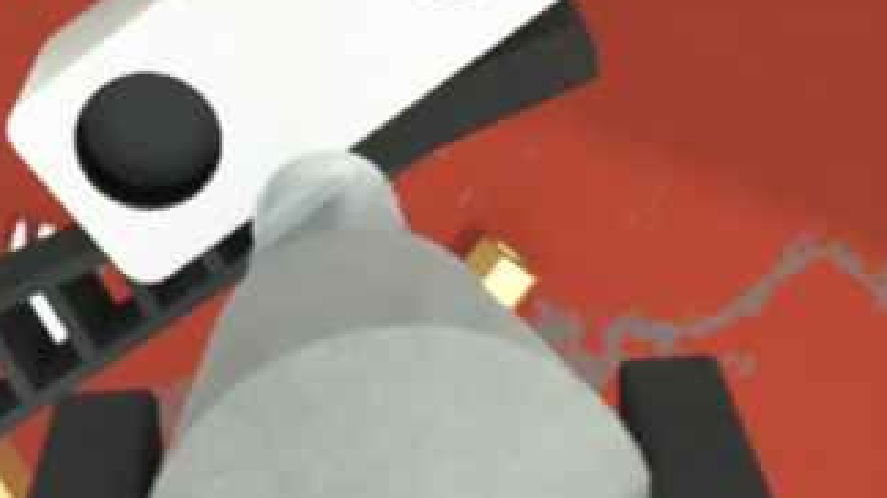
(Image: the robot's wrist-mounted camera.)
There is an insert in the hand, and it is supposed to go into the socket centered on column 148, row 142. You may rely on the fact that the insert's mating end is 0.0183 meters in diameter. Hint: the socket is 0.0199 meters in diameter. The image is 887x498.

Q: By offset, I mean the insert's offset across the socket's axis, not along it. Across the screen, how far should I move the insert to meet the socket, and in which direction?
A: 24.4 mm to the left

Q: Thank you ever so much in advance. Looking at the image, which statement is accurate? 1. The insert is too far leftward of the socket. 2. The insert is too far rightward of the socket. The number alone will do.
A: 2

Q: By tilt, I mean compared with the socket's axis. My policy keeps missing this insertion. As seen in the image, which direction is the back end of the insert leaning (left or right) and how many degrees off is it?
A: Right, 4.3 degrees

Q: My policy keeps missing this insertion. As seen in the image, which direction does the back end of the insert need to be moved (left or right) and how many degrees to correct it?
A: Left, 4.3 degrees

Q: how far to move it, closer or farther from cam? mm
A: farther, 4.8 mm

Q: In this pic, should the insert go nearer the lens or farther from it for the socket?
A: Farther

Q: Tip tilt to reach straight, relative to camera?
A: 3.4° toward the camera.
